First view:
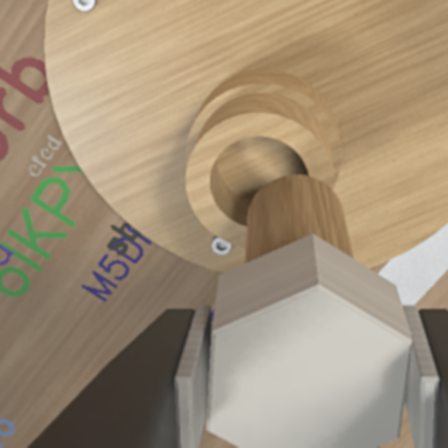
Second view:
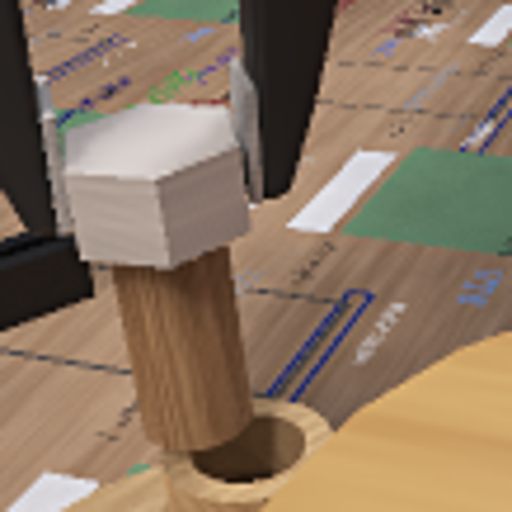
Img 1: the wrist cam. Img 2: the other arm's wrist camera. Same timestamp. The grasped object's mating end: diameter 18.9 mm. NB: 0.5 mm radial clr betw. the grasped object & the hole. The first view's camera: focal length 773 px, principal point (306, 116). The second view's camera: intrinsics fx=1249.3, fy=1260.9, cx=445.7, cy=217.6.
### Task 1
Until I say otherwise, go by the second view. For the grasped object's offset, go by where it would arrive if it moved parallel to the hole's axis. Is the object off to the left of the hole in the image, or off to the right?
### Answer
It's off to the left.
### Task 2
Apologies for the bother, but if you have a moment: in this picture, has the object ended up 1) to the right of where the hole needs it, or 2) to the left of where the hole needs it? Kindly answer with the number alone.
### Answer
2
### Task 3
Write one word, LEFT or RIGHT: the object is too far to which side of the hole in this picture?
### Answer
LEFT
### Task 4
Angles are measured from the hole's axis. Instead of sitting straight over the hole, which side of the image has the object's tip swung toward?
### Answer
Right
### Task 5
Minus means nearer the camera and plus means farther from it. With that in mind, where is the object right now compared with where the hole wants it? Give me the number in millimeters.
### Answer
+5.0 mm
